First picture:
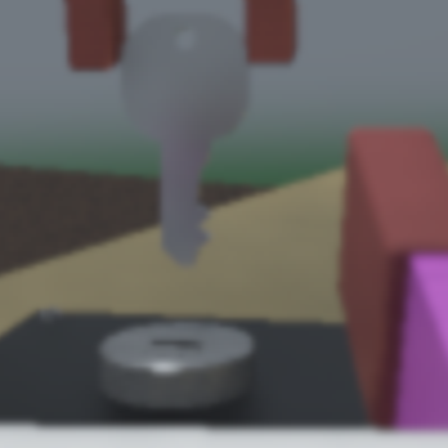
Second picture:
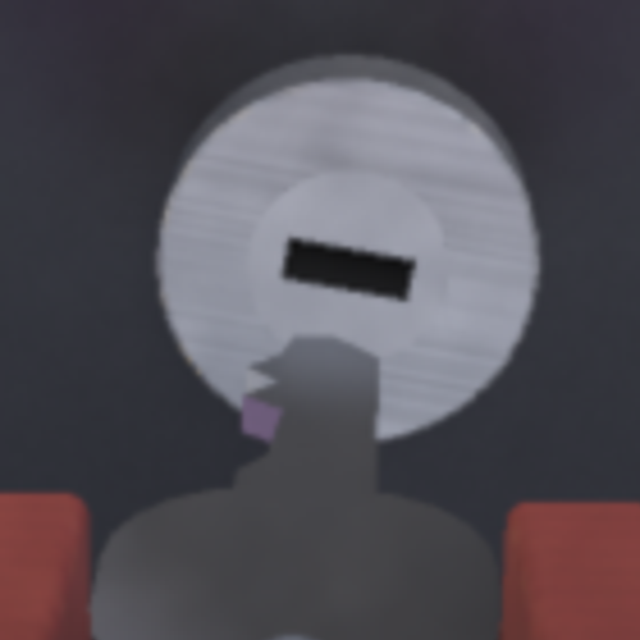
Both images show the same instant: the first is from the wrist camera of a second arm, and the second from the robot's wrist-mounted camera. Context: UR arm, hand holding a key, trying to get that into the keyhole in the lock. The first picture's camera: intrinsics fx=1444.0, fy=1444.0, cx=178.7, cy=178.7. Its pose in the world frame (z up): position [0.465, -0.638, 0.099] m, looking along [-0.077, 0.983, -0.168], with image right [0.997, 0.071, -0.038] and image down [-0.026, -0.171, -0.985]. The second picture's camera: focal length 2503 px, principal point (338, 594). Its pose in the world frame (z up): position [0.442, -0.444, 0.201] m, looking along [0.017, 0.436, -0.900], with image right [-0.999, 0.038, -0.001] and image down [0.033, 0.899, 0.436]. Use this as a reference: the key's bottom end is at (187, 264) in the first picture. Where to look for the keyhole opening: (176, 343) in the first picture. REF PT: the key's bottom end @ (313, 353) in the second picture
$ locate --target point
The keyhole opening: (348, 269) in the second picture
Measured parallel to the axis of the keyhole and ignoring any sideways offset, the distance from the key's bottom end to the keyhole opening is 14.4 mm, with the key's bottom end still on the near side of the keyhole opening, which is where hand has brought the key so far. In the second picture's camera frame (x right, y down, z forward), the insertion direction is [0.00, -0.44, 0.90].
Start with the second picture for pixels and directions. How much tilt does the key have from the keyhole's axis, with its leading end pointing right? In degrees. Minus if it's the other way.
1.0
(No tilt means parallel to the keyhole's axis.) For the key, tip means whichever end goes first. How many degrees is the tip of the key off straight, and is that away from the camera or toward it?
6.1°, toward the camera
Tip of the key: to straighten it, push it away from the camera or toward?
Away
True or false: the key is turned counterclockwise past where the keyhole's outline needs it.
True
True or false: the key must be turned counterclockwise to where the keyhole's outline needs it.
False
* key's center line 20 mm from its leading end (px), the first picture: (186, 153)
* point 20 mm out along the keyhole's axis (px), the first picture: (172, 235)
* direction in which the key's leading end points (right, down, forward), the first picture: [0.01, 1.00, 0.07]
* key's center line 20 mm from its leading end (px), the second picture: (304, 497)
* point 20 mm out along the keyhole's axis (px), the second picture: (349, 365)
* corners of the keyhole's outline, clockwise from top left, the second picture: (288, 236), (416, 259), (407, 302), (280, 279)
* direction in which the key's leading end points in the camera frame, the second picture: [0.02, -0.53, 0.85]
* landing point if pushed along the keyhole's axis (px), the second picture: (315, 284)
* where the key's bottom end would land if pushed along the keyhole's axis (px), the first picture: (190, 341)
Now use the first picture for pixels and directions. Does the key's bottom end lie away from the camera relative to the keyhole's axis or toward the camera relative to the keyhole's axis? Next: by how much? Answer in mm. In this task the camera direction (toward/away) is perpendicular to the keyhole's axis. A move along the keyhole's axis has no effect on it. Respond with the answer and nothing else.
away, 1 mm
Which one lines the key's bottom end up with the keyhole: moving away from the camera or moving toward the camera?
toward
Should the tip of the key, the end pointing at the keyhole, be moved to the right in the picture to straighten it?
Yes
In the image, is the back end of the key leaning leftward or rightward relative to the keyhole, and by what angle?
Rightward, 1.8°
